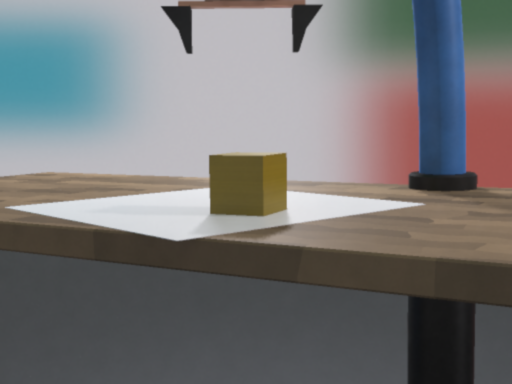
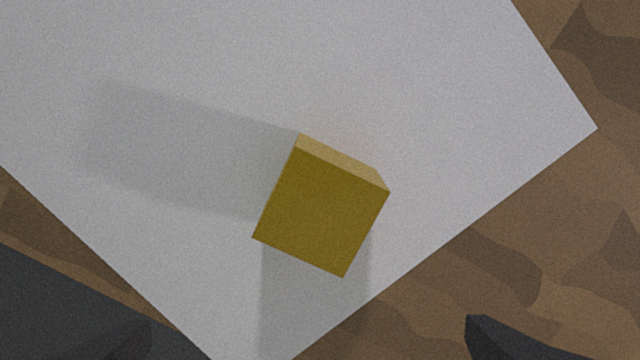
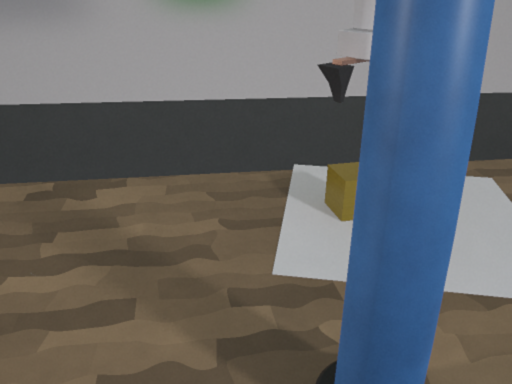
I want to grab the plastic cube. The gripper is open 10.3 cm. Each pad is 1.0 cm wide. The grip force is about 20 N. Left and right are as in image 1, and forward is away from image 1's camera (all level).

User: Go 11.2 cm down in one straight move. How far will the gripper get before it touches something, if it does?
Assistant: All the way
